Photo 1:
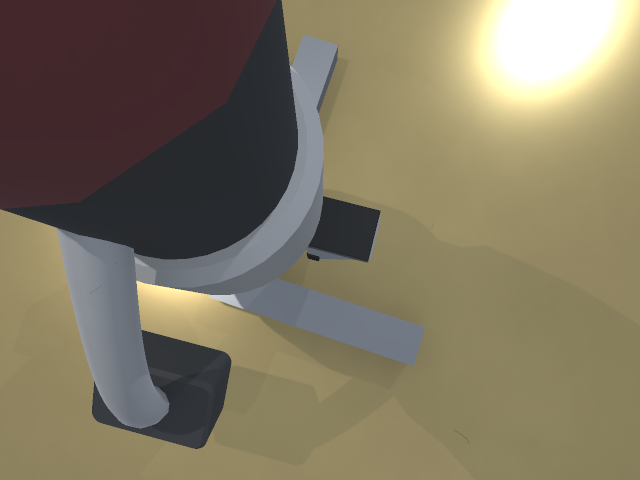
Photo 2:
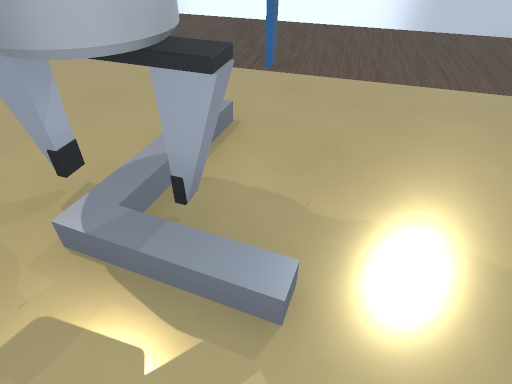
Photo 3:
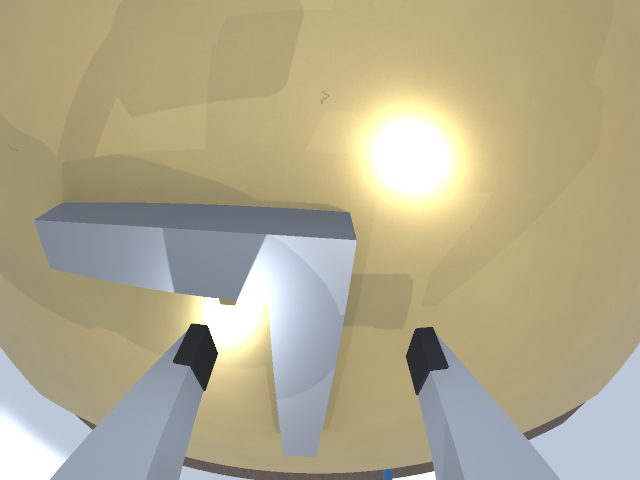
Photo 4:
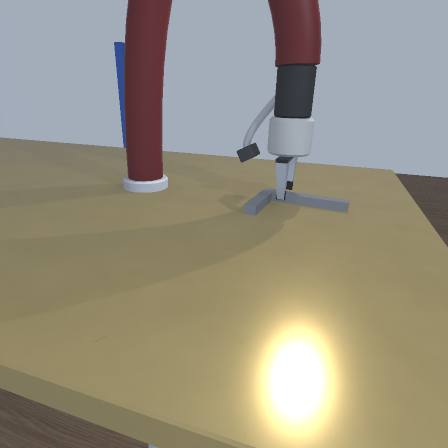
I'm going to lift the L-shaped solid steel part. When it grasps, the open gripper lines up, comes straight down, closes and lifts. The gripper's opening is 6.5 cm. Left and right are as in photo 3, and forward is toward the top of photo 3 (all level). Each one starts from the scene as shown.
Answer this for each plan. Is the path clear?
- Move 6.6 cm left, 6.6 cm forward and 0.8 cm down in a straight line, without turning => No
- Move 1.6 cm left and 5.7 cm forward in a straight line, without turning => No
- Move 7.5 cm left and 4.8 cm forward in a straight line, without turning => No
